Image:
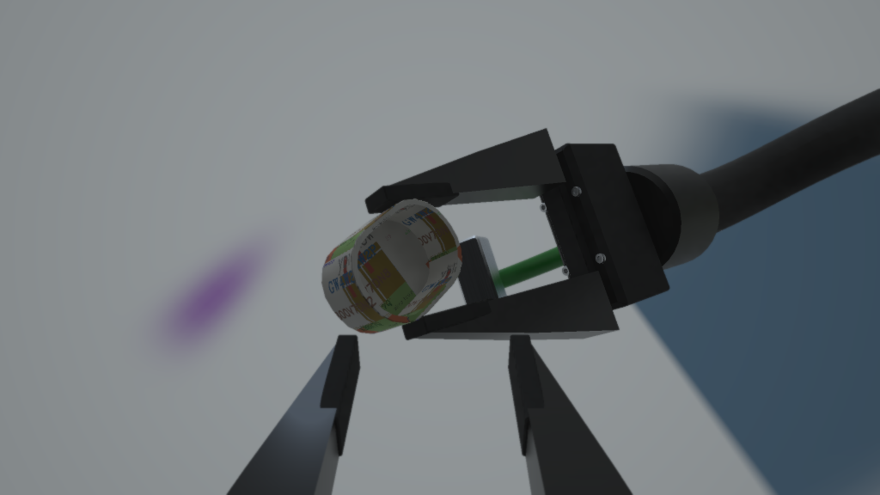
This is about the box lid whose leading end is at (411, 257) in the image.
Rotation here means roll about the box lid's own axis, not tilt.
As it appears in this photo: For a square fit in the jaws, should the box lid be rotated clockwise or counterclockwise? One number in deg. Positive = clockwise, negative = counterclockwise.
26.4
